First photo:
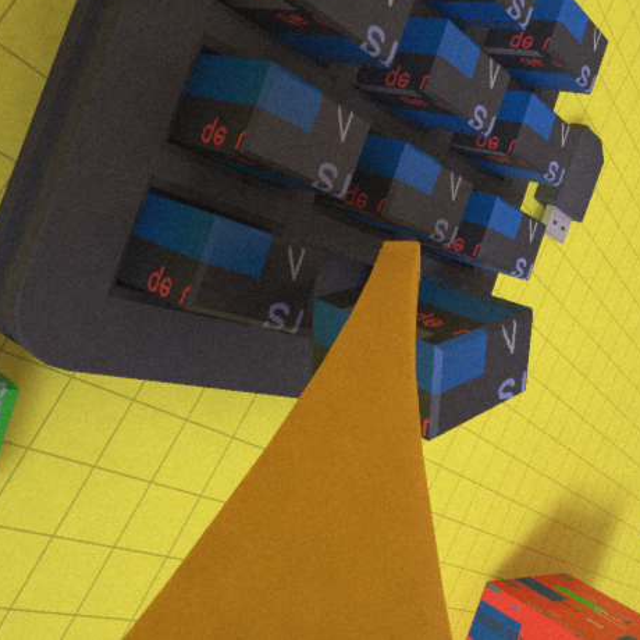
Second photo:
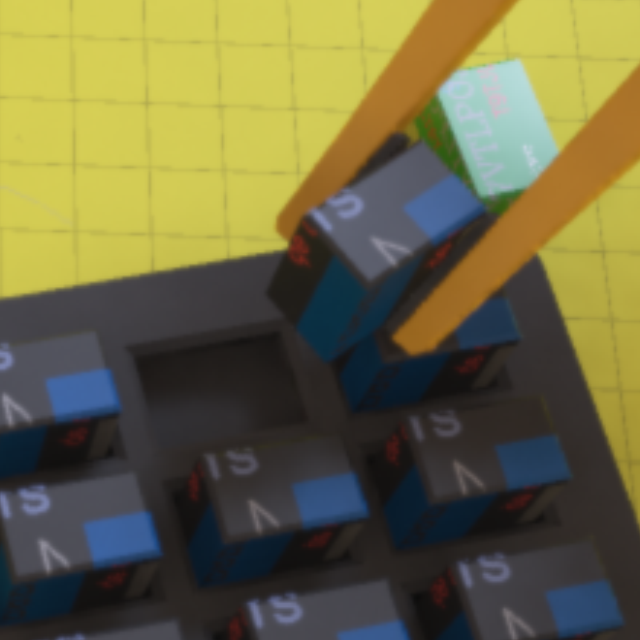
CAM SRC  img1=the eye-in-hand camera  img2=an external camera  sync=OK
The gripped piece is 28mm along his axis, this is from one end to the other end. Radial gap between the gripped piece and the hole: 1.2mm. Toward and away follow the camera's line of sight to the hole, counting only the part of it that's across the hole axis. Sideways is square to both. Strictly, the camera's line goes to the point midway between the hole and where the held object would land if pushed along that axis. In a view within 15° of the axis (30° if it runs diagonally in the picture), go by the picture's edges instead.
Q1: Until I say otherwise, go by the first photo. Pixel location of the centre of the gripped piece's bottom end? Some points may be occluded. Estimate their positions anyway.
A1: (362, 322)

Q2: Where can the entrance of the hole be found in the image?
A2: (336, 295)

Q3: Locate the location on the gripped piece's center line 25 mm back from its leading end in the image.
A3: (471, 365)

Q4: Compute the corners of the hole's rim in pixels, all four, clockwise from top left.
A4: (305, 240), (388, 270), (363, 342), (276, 323)

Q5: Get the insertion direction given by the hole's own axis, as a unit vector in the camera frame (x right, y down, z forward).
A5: [-0.77, -0.23, 0.59]

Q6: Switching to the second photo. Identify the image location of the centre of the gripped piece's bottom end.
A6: (350, 292)

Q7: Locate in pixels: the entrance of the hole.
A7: (222, 385)

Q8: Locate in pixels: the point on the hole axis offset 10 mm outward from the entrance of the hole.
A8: (233, 361)

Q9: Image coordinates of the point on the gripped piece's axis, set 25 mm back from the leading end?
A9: (390, 220)

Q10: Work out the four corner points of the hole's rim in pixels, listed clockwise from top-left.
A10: (134, 353), (282, 326), (311, 418), (160, 445)

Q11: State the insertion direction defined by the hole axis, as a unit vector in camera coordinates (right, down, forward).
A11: [-0.05, 0.40, 0.92]

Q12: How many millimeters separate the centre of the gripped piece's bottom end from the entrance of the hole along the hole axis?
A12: 25.7 mm

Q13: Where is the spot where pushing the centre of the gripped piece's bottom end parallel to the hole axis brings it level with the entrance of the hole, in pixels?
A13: (315, 357)

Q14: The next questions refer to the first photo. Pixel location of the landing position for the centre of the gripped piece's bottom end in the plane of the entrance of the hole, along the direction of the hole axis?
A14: (273, 287)

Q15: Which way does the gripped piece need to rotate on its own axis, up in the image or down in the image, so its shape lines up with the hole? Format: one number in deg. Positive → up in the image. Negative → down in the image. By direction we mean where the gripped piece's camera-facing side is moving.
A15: 24

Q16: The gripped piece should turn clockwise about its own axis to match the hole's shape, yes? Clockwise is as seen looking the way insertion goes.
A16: Yes

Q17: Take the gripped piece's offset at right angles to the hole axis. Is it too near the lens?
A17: Yes

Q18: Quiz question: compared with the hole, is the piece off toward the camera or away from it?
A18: Toward it

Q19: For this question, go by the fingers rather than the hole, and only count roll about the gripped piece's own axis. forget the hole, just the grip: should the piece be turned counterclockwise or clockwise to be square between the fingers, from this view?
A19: counterclockwise
